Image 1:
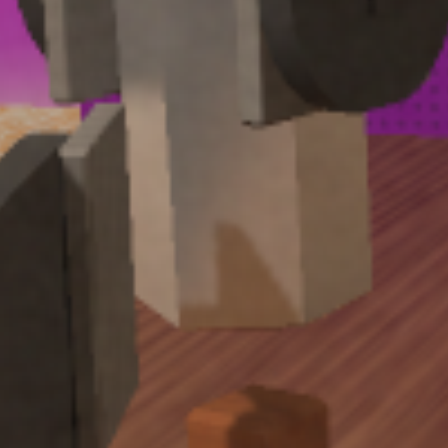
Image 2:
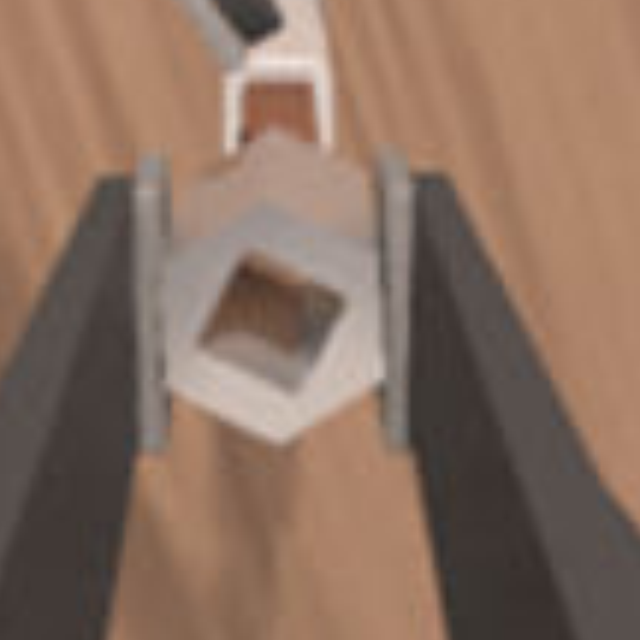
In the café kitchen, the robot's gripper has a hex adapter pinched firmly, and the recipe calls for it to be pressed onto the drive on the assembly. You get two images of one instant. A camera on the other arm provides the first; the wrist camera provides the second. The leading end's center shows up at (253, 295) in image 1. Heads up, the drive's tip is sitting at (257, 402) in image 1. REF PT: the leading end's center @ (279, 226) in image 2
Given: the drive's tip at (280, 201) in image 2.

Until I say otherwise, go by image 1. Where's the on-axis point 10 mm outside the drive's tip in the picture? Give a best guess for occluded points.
(252, 295)

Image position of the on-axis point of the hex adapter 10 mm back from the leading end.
(248, 187)

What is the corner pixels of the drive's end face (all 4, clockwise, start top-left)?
(194, 408), (251, 383), (319, 396), (263, 422)

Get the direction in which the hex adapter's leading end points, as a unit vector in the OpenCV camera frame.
[0.03, 0.97, 0.23]

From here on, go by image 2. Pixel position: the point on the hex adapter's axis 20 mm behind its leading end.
(275, 276)

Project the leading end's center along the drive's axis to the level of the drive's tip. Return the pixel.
(278, 201)

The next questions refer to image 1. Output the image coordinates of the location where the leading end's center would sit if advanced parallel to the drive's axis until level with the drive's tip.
(258, 402)

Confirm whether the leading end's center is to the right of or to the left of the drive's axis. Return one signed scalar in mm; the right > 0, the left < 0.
0.1

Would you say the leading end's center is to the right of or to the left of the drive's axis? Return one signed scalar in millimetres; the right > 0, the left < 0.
0.1

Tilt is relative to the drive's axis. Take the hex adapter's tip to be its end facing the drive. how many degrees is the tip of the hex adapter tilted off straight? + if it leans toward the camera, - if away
-3°

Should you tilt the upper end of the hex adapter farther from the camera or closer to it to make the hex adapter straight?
farther

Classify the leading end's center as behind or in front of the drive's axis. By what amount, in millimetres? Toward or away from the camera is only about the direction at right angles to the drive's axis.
In front, 0.1 mm

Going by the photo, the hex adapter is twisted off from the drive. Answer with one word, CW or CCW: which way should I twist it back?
CCW

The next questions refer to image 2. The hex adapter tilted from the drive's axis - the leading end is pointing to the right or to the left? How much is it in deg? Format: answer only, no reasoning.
Right, 1°
